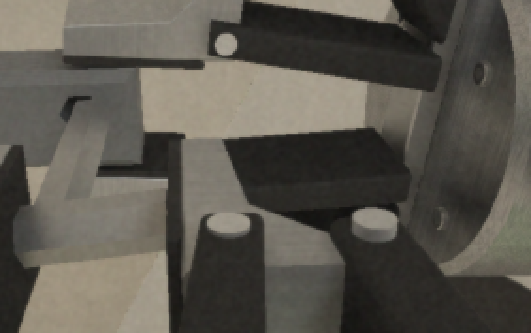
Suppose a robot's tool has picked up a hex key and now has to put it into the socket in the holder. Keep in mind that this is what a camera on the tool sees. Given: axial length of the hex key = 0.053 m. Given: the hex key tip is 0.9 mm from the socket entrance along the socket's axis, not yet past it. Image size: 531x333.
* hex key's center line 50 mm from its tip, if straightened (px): (51, 258)
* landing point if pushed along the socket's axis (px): (91, 114)
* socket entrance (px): (81, 114)

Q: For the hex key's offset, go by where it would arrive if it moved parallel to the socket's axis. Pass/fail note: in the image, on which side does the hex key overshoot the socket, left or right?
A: Right

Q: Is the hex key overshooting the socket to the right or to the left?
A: right

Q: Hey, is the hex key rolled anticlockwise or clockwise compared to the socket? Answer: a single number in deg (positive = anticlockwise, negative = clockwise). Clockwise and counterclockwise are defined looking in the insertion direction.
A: +6.1
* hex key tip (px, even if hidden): (91, 116)
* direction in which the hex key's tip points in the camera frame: [-0.01, -0.41, 0.91]

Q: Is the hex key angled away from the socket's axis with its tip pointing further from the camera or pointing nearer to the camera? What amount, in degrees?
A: further, 3.2 degrees
